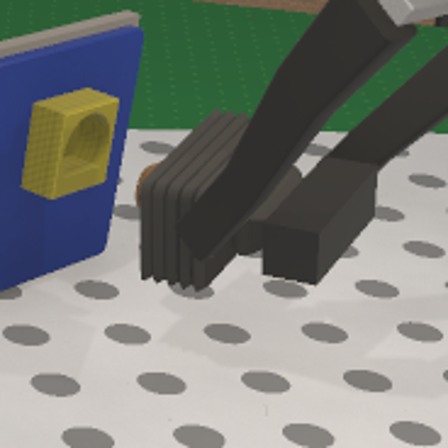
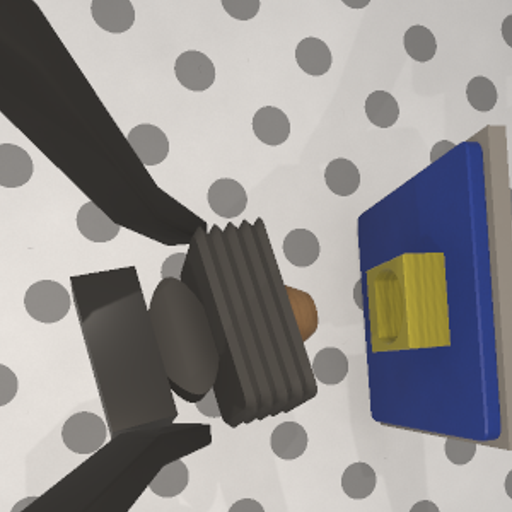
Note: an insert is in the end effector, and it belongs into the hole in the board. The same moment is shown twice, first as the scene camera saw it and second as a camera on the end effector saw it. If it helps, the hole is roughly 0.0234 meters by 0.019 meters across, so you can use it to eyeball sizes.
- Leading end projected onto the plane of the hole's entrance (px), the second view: (380,308)

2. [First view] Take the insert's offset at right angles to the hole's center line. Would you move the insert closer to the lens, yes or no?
Yes

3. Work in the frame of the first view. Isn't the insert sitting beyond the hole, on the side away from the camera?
Yes
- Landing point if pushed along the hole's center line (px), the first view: (84,163)
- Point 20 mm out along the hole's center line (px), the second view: (325,309)
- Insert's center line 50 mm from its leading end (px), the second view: (147,348)
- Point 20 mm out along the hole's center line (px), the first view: (137,169)

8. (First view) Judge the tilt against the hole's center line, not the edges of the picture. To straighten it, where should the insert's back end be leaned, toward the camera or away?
It should be leaned toward the camera.

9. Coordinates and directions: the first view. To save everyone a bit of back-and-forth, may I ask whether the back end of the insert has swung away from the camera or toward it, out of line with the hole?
Away
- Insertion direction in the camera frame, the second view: [0.96, -0.08, 0.26]
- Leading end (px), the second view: (308,312)
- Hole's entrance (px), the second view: (386,306)
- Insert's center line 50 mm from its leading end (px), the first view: (298,215)

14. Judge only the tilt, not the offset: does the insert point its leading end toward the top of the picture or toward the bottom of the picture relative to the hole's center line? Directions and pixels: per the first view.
Down

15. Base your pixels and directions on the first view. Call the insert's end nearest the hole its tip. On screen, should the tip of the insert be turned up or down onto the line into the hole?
up
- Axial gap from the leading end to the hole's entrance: 24.1 mm

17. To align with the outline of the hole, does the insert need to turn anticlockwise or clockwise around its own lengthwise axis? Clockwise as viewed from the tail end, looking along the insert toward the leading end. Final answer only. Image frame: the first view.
Clockwise
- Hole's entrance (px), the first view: (86,149)
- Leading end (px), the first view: (145,187)
